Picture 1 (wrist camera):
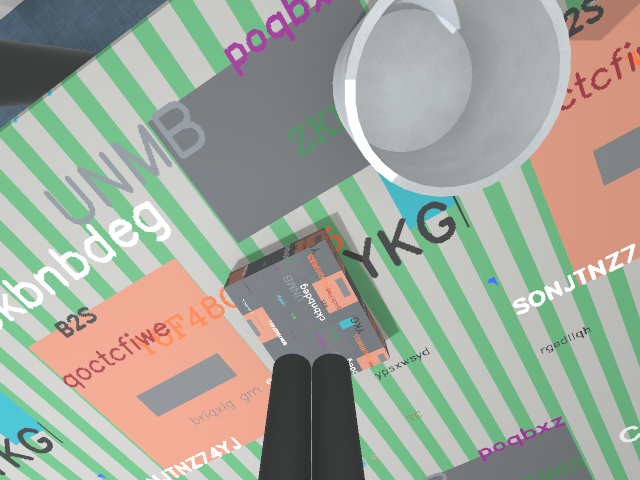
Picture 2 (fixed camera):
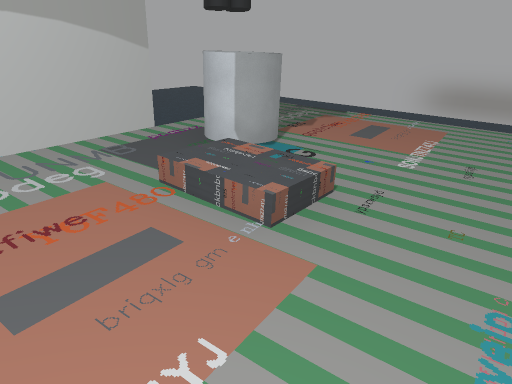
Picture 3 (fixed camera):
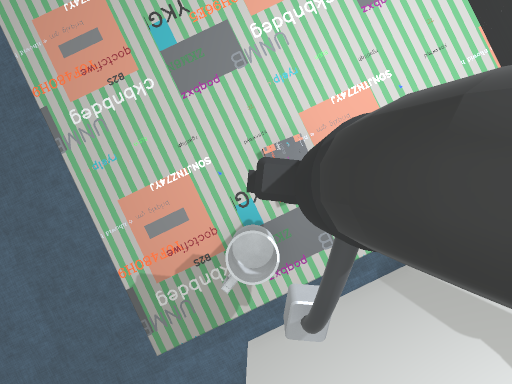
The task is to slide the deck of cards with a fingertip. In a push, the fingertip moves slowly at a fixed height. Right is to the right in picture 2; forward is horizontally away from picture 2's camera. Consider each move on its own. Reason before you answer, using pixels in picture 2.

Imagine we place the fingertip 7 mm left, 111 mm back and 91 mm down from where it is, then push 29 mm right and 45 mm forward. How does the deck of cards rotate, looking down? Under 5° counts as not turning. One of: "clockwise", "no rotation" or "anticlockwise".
Center of mass: [245, 173]
Path: [192, 219] to [257, 184]
Looking along the push, its line passes 22 mm right of the center of mass.
Pushing on the right turns it counterclockwise.
Answer: anticlockwise

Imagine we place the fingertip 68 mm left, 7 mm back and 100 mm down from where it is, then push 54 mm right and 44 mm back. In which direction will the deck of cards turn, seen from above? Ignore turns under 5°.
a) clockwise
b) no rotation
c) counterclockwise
Center of mass: [245, 173]
Path: [131, 162] to [197, 188]
Looking along the push, its line passes 31 mm right of the center of mass.
Pushing on the right turns it counterclockwise.
Answer: c

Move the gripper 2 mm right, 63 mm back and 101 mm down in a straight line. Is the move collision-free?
Path of the gripper's tip: [227, 10] to [222, 198]
Height above the table: 105 mm to 4 mm
After 103 mm, a finger hits the deck of cards at [228, 163].
Answer: No.
